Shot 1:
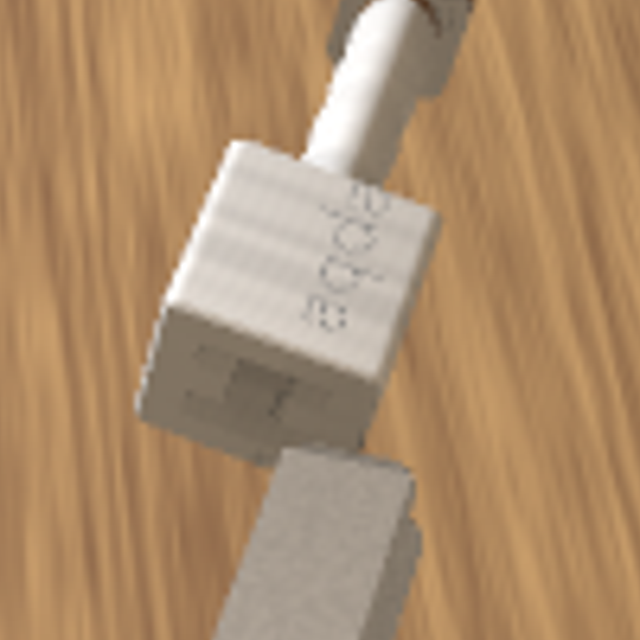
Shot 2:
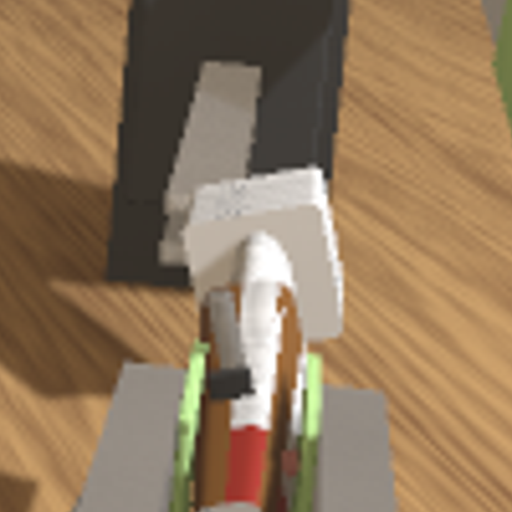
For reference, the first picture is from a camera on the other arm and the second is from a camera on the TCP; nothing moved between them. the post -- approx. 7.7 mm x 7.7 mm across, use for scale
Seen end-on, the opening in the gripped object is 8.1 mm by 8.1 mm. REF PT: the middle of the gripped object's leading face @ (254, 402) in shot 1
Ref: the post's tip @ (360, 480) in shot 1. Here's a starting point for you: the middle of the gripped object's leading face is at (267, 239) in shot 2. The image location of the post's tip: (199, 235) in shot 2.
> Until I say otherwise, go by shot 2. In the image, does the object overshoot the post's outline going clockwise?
No.
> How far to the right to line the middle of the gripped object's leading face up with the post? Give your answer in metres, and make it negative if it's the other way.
-0.0071
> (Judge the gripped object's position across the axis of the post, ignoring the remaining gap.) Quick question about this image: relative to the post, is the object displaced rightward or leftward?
It's displaced rightward.
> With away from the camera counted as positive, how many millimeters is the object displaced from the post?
-1.8 mm
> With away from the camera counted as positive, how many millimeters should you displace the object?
1.8 mm
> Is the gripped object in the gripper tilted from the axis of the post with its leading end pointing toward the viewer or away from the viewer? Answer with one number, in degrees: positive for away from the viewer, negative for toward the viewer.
0
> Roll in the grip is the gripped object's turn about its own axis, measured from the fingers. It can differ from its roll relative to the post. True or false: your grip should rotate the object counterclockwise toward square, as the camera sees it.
False
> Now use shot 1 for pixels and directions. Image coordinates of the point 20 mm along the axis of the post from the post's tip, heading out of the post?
(452, 214)
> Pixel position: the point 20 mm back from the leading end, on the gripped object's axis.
(353, 146)
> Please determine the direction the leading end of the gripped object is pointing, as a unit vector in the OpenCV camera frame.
[-0.28, 0.67, -0.68]
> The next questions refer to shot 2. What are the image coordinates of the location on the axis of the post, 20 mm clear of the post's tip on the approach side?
(184, 303)
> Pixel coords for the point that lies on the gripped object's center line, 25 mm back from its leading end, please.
(258, 328)
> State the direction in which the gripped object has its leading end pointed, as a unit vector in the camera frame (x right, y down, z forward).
[0.07, -0.18, 0.98]
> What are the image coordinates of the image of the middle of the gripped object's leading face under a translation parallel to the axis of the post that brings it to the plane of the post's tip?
(268, 230)
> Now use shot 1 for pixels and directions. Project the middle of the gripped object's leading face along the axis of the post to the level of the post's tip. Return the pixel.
(239, 441)
